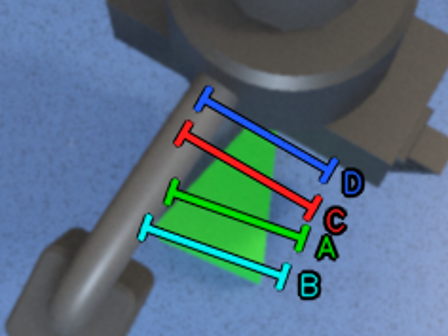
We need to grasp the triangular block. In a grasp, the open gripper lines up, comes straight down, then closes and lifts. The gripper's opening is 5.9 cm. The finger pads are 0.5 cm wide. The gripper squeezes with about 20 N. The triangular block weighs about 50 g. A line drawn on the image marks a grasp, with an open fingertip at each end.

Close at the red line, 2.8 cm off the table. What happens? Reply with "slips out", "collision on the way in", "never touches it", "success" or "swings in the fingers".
success
